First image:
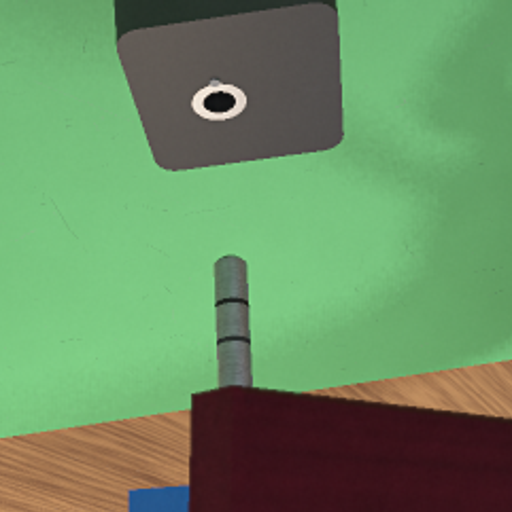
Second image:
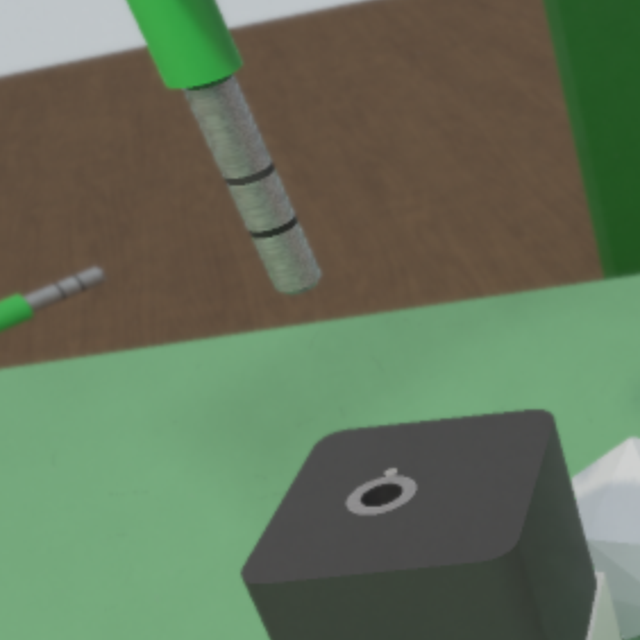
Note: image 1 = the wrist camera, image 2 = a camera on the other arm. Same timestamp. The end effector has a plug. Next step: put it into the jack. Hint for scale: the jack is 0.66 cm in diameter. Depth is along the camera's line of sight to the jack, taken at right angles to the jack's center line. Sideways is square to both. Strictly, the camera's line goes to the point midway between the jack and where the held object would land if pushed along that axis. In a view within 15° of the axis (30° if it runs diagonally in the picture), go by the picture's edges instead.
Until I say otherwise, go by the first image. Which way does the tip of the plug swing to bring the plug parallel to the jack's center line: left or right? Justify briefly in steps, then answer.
Tip at (230, 260)
20 mm back along its center line: (234, 359)
If it were straight, that would be at (238, 356)
The difference has a component of 4.4 px left
At about 5.43 px/mm, that's 4.4 / 5.43 = 0.8 mm
Its back end leans asin(0.8 / 20) = 2° that way, so its tip points right
=> Left
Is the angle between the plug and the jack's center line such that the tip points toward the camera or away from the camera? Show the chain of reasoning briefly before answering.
If it were straight, the plug would be seen about 60° from end-on
It's seen about 64° from end-on
Its back end leans 64 - 60 = 4° away from the camera, so its tip points toward the camera
=> Toward
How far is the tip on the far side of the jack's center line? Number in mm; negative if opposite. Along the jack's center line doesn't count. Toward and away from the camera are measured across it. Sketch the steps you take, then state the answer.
The first image: tip at (230, 260), jack at (219, 102)
The second image: tip at (301, 286), jack at (381, 495)
Let g be the gap along the axis, d the offset away from the first image's camera, and s the offset to the right in the first image
s ≈ -0.6 mm
In the first image it looks 28.0 mm out along the axis: 0.79 g + 0.61 d = 28.0
In the second image it looks 30.8 mm out along the axis: 0.87 g - 0.42 d - 0.24 s = 30.8
Solving: g = 35.3 mm, d = 0.2 mm
=> +0.2
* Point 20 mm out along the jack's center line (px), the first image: (226, 189)
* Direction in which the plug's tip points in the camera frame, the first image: [-0.04, -0.98, 0.21]
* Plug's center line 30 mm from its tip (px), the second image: (204, 73)
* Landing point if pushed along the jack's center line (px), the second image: (377, 496)
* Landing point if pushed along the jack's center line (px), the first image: (216, 103)
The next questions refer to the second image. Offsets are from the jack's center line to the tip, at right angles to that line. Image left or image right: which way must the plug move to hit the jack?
Image right
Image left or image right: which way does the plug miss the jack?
Image left
